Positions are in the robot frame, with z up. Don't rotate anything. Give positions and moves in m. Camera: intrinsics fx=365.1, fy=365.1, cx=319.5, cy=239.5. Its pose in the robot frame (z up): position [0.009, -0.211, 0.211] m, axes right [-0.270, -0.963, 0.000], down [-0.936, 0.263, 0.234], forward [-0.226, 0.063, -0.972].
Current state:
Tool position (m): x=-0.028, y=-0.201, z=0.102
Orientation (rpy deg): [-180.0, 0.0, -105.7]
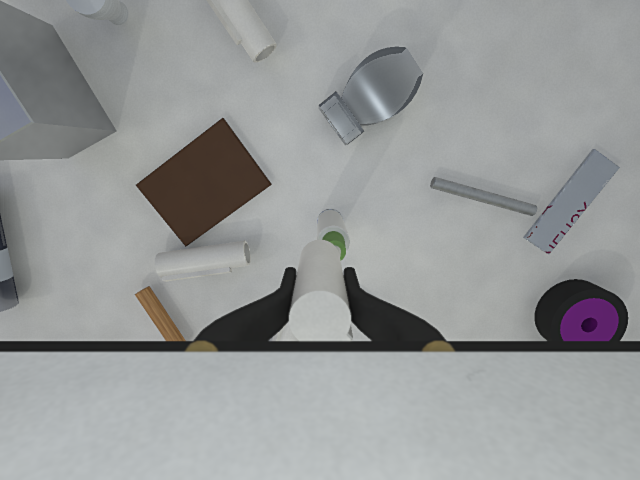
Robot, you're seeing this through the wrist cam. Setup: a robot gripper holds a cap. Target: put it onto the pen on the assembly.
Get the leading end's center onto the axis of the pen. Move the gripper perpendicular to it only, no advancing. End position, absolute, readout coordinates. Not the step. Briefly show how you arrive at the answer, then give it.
Now at x=-0.028, y=-0.201, z=0.102
Move by x=-0.003, y=-0.005, z=0.000
x: -0.028 - 0.003 = -0.031
y: -0.201 - 0.005 = -0.206
z: 0.102 + 0.000 = 0.102
=> x=-0.031, y=-0.206, z=0.102
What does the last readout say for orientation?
[-180.0, 0.0, -105.7]
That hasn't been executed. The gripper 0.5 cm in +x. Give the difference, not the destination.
x=0.005, y=0.000, z=0.000
